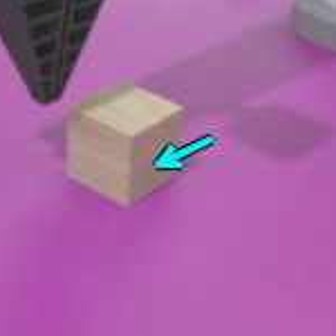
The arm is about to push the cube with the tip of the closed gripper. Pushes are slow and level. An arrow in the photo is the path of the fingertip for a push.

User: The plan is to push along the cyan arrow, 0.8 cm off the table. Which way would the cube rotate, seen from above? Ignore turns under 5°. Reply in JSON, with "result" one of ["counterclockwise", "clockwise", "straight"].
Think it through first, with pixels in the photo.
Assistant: The push goes from [209, 139] to [159, 164].
In the photo, it goes mostly left.
The center of mass is at [124, 141]. Projected to the push's height, it's at [123, 159].
The push's line passes below the center of mass.
Pushing left, below the center of mass, turns it clockwise.
Answer: {"result": "clockwise"}
